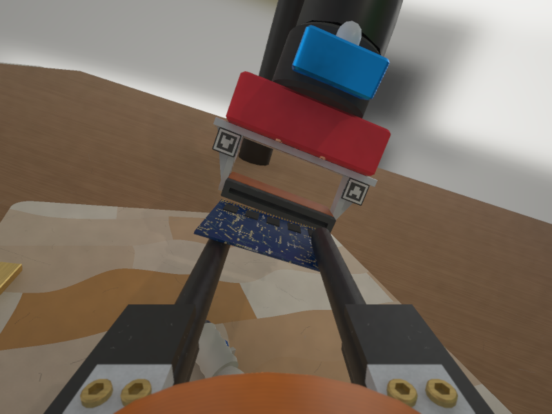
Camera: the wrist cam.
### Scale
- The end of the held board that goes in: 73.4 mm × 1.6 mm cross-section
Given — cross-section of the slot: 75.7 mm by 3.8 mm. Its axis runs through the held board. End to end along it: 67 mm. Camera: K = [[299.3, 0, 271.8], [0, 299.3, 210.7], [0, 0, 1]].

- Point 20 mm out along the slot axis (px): (279, 217)
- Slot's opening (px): (279, 208)
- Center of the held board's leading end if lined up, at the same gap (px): (279, 211)
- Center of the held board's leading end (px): (272, 215)

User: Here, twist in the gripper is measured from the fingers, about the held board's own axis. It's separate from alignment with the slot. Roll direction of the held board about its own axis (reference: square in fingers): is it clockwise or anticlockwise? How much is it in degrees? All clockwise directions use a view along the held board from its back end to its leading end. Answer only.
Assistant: 17° clockwise
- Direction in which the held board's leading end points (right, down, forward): [0.03, -0.27, 0.96]
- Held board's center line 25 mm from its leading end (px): (271, 227)
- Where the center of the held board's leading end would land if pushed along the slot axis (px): (272, 212)
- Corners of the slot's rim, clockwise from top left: (229, 187), (328, 223), (326, 228), (228, 192)

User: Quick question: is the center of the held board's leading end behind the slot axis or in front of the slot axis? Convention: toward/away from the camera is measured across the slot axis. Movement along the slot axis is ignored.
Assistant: Behind

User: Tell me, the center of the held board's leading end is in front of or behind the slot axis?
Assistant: Behind

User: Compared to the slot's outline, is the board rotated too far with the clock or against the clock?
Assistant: against

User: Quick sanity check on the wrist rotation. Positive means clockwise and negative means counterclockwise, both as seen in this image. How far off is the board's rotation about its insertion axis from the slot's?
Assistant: -4°
